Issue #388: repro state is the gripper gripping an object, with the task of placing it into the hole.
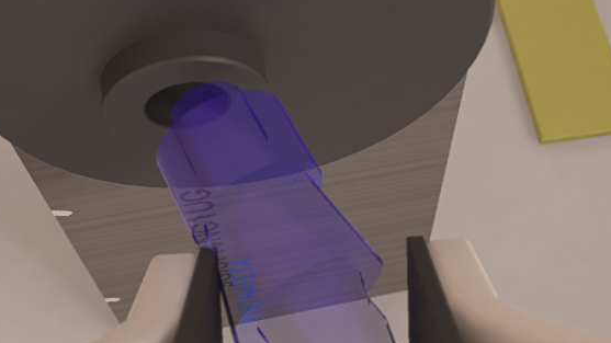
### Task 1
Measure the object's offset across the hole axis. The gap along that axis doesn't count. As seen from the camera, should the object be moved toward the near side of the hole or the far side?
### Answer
far
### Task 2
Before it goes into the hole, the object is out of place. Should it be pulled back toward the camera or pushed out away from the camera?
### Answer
Pushed out
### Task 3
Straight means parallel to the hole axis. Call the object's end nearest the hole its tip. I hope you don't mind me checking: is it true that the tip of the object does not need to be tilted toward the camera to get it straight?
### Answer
No
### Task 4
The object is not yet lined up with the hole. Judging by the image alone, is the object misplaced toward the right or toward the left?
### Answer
Toward the right
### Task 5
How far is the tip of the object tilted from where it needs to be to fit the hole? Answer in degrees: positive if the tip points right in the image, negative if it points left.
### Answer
-16°
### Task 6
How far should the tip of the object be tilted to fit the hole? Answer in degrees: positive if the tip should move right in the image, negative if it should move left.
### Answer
+16°
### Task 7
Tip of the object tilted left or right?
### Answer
Left
